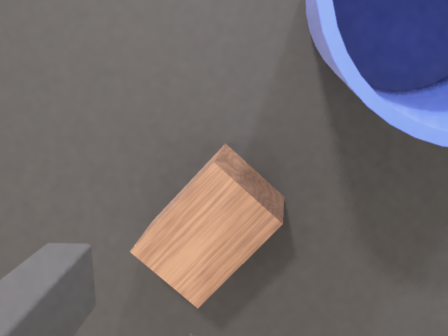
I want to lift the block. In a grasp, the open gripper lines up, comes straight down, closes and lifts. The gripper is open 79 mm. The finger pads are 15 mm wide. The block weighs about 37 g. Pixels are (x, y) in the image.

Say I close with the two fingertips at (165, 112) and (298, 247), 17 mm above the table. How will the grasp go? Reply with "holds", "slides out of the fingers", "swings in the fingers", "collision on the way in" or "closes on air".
holds
